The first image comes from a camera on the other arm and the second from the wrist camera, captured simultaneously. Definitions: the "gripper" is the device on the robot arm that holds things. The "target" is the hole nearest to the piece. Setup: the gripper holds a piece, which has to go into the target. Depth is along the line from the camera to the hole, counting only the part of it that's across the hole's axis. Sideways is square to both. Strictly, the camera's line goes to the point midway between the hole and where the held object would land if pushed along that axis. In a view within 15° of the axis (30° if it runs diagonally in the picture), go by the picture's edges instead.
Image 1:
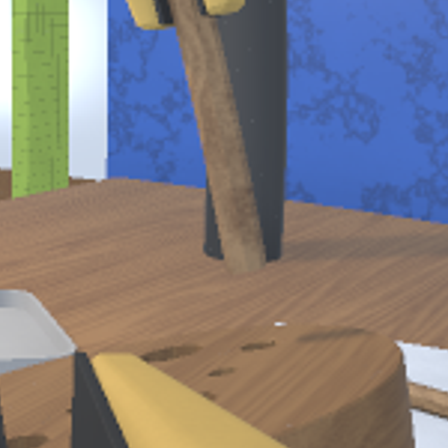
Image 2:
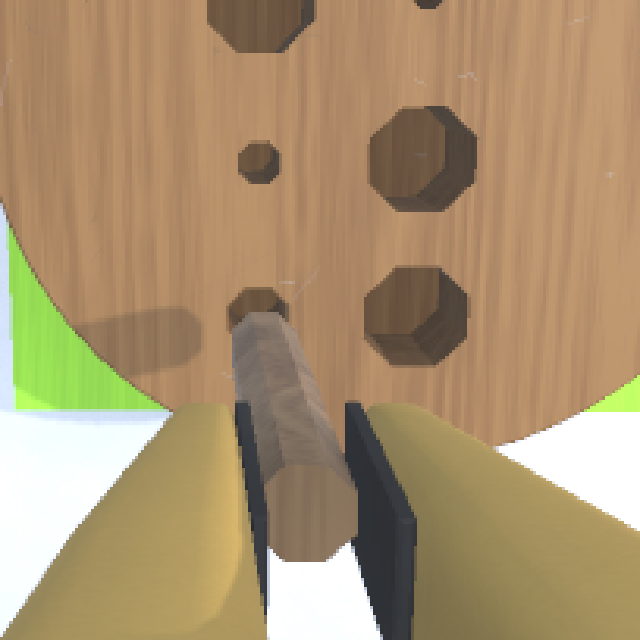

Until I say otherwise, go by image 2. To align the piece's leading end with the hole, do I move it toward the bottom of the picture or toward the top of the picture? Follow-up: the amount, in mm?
0.0 mm
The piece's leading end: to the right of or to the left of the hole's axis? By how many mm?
left, 0.1 mm
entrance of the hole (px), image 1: [260, 345]
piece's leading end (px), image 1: [247, 269]
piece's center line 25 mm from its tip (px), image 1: [230, 181]
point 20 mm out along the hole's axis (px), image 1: [247, 275]
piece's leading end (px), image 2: [263, 343]
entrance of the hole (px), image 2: [257, 318]
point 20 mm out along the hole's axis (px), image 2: [263, 341]
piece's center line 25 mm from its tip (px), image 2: [272, 379]
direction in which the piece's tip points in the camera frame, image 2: [0.10, -0.24, 0.97]
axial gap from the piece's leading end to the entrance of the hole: 21.8 mm
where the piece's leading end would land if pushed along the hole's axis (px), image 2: [257, 318]
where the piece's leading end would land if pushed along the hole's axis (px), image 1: [260, 345]
